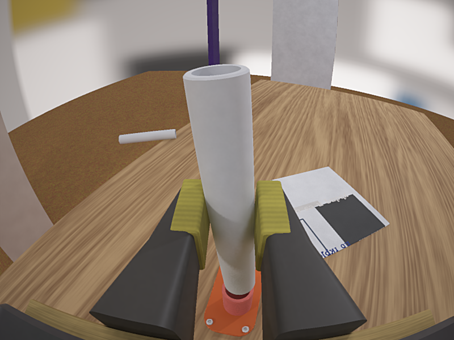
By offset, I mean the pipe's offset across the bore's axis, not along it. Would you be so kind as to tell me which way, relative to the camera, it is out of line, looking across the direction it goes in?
Toward the camera
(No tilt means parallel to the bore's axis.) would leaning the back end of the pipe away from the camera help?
yes
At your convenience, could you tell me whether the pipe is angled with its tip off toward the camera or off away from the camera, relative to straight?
Away
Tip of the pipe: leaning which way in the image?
Right
